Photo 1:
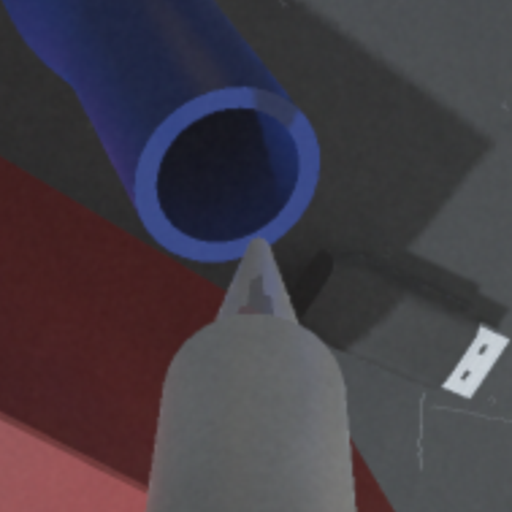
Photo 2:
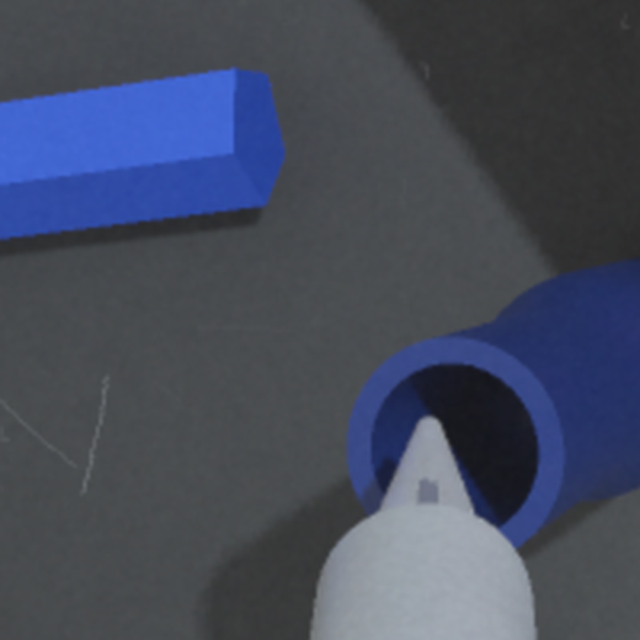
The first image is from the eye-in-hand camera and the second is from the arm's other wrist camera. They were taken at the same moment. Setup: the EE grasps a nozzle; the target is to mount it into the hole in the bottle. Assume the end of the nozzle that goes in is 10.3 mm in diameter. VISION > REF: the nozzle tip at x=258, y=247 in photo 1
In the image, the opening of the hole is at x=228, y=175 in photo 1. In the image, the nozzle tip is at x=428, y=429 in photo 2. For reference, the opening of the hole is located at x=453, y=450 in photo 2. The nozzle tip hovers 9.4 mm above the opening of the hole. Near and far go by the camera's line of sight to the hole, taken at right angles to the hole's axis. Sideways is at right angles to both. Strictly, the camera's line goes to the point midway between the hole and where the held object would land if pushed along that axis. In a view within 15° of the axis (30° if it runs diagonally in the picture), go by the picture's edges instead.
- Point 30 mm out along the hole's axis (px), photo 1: x=331, y=336
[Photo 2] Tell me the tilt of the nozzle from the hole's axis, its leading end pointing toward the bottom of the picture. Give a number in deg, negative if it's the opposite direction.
-19
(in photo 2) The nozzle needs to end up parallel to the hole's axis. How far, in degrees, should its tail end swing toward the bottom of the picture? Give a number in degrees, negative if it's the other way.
-19
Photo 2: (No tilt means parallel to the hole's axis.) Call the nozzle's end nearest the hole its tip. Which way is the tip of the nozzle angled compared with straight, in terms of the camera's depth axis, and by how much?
Away from the camera, 9°
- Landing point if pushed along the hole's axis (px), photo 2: x=459, y=416
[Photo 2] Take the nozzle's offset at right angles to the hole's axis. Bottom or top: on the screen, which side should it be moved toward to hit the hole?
bottom
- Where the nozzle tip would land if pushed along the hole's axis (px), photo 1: x=230, y=202
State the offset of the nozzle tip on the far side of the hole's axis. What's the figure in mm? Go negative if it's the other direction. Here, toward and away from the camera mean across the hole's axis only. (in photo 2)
-1.8
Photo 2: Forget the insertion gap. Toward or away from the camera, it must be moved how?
Away from the camera
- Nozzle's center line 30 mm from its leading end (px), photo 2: x=424, y=590
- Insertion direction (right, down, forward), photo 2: [0.27, 0.04, 0.96]
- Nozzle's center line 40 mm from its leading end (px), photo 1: x=252, y=447
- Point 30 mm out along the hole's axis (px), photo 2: x=339, y=506
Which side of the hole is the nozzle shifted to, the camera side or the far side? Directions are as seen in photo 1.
The far side, 2.7 mm.
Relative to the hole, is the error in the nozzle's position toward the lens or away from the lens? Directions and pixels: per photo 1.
Away from the lens
